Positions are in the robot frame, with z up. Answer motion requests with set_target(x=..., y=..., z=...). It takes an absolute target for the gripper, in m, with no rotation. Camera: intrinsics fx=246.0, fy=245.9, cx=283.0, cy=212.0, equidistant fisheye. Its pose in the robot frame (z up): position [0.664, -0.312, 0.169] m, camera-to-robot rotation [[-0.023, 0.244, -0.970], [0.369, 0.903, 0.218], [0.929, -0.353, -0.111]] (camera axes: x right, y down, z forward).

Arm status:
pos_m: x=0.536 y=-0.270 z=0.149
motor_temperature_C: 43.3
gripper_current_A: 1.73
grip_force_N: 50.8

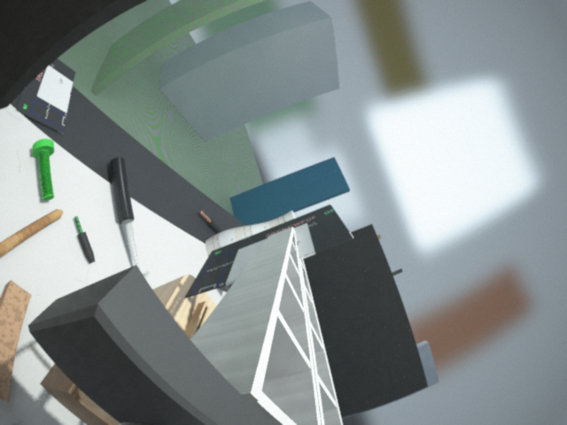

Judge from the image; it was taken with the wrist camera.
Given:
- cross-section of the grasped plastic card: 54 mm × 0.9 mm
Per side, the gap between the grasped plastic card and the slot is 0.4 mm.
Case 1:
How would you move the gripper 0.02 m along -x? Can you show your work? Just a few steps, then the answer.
Now at x=0.536 y=-0.270 z=0.149
Move by x=-0.020 y=0.000 z=0.000
x: 0.536 - 0.020 = 0.516
y: -0.270 + 0.000 = -0.270
z: 0.149 + 0.000 = 0.149
Final answer: set_target(x=0.516, y=-0.270, z=0.149)
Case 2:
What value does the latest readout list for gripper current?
1.73 A
